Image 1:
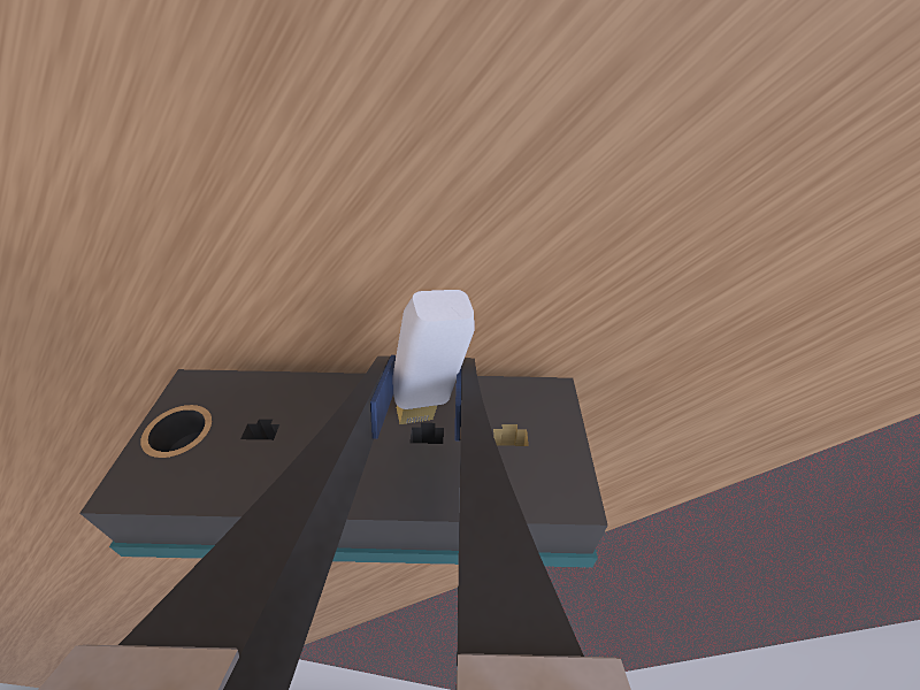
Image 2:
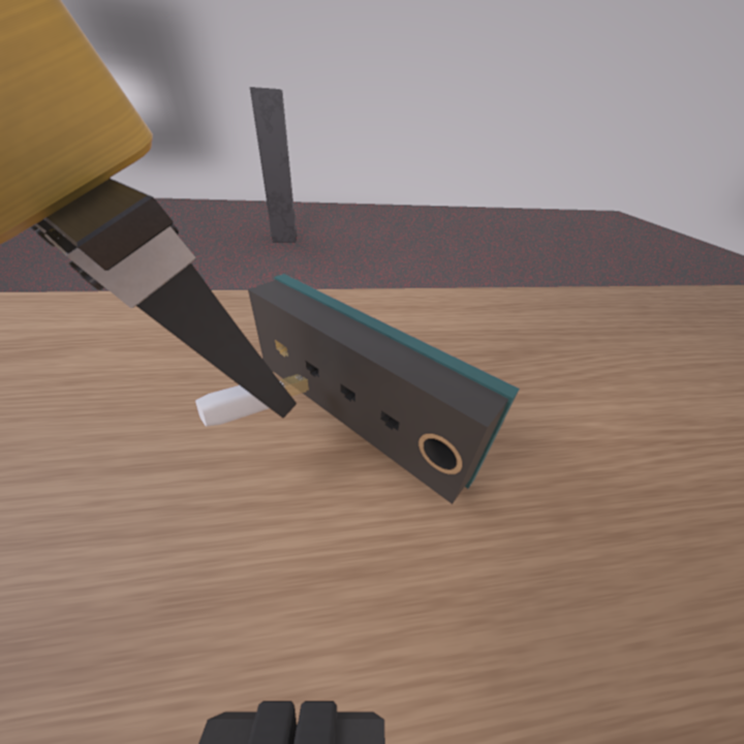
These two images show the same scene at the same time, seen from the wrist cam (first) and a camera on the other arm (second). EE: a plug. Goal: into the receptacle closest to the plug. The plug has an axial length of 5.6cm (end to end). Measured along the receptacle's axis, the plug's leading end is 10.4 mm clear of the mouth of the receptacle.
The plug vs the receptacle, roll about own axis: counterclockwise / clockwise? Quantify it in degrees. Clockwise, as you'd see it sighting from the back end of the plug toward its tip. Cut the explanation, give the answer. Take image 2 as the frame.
18 degrees counterclockwise

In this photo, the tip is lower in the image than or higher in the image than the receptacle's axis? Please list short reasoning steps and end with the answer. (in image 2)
Tip at (303, 381), receptacle at (312, 368)
Gap along the axis ≈ 10.4 mm
Pushed straight in, it lands at (316, 373)
Its miss has a component of 6.6 px down in the image
Scale that way ≈ 1.64 px/mm
Offset = 6.6 / 1.64 = 4.0 mm
=> lower

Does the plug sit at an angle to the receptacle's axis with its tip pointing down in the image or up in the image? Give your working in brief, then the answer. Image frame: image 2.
Tip at (303, 381)
50 mm back along its center line: (213, 409)
If it were straight, that would be at (224, 430)
The difference has a component of 24.4 px up in the image
At about 2.03 px/mm, that's 24.4 / 2.03 = 12.0 mm
Its back end leans asin(12.0 / 50) = 14° that way, so its tip points down in the image
=> down

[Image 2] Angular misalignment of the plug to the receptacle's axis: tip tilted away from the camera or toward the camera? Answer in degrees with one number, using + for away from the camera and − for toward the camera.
-2

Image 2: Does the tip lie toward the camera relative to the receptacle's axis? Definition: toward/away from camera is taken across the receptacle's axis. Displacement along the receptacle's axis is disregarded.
yes

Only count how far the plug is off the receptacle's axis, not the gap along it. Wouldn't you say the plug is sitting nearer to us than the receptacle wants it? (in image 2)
Yes
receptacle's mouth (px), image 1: (427, 435)
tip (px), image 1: (414, 414)
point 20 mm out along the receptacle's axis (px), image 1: (424, 399)
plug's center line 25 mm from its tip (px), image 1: (425, 373)
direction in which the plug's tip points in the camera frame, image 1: [-0.21, 0.62, 0.76]
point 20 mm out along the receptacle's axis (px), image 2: (285, 384)
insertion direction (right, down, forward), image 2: [0.65, -0.47, 0.60]
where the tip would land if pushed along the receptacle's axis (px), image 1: (416, 431)

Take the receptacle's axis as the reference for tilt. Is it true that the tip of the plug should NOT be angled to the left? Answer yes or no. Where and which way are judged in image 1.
yes

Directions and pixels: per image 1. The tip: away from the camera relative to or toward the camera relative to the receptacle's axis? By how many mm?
2.0 mm away

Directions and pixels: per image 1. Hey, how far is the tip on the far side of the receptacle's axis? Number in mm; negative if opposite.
2.0

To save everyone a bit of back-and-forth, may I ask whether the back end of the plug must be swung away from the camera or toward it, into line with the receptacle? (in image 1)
Away

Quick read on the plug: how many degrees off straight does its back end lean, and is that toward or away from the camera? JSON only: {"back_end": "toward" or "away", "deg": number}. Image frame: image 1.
{"back_end": "toward", "deg": 10}
